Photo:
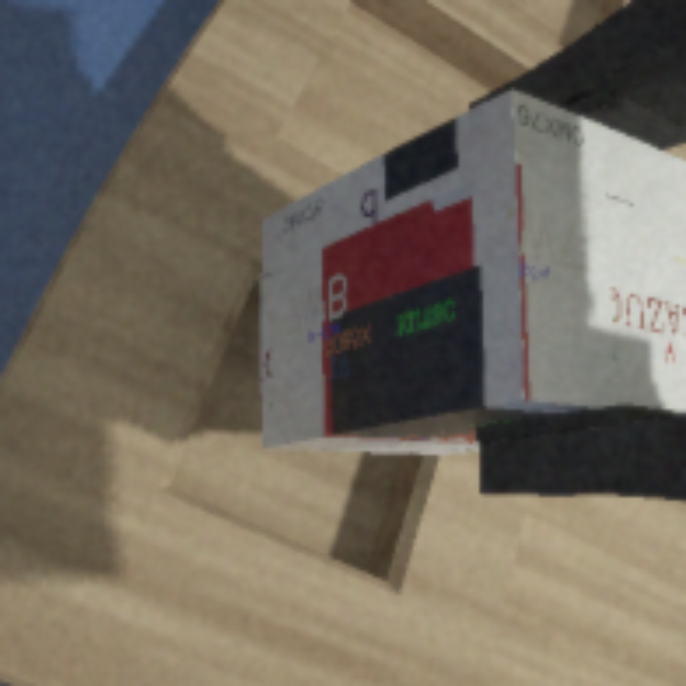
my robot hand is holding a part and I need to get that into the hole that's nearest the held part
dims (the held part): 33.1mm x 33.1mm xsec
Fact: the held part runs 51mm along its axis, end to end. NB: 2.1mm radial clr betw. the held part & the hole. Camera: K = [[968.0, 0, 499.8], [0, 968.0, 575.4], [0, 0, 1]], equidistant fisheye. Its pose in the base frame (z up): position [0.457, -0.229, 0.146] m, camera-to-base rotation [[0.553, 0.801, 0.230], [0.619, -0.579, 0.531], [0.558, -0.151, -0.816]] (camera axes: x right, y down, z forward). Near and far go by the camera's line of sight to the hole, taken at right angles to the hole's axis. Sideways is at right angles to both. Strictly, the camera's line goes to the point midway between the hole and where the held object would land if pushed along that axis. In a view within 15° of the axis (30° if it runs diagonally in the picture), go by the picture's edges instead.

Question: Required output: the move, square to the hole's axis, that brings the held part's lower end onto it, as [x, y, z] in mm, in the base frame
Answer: [7.2, -6.7, 0.0]

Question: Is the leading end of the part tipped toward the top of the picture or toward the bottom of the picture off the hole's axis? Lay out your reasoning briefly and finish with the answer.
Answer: Leading end at (357, 342)
50 mm back along its center line: (617, 268)
If it were straight, that would be at (561, 186)
The difference has a component of 98.6 px toward the bottom of the picture
At about 8.98 px/mm, that's 98.6 / 8.98 = 11.0 mm
Its rear end leans asin(11.0 / 50) = 13° that way, so its leading end points toward the top of the picture
Final answer: up

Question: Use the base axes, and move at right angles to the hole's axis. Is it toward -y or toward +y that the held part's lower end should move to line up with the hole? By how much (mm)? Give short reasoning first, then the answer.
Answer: Move toward the bottom of the picture ≈ 6.9 mm, along [1.00, 0.05, 0.00]
Move further from the camera ≈ -7.1 mm, along [-0.05, 1.00, 0.00]
y: 6.9 × 0.05 + -7.1 × 1.0 = -6.8 mm
Final answer: 6.8 mm -y

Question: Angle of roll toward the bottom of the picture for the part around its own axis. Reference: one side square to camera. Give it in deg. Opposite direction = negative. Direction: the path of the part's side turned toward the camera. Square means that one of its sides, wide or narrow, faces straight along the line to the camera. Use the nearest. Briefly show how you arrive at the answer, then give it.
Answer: Across its leading end, its midline runs from (357, 237) to (360, 452)
Square to the camera, that would run from (326, 237) to (390, 446)
So it's rolled about 20° toward the top of the picture
Final answer: -20

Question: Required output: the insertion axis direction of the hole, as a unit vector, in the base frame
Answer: [0.00, 0.00, -1.00]

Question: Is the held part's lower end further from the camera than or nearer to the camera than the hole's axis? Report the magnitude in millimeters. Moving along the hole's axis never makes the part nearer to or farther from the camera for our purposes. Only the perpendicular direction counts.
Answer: 7.1 mm further

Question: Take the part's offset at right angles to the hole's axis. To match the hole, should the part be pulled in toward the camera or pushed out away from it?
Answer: Pulled in

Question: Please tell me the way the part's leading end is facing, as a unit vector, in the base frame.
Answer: [-0.22, -0.03, -0.98]

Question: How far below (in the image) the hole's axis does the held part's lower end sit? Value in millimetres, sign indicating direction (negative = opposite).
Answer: -6.9

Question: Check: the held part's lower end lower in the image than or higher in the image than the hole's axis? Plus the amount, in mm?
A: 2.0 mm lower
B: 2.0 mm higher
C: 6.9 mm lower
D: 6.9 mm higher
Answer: D

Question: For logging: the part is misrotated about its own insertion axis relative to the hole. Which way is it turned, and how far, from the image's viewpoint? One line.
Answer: counterclockwise 26 degrees

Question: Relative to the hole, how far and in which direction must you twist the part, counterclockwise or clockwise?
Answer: Twist it 26° clockwise.

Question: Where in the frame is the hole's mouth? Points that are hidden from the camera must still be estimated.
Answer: (323, 424)

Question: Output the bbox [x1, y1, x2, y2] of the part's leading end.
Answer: [262, 220, 445, 455]

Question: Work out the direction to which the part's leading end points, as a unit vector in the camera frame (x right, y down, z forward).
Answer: [-0.69, -0.01, 0.73]

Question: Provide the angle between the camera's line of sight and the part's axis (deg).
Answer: 37

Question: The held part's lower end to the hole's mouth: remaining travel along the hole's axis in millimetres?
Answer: 10.9 mm

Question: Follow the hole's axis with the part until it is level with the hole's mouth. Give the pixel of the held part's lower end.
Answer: (328, 366)
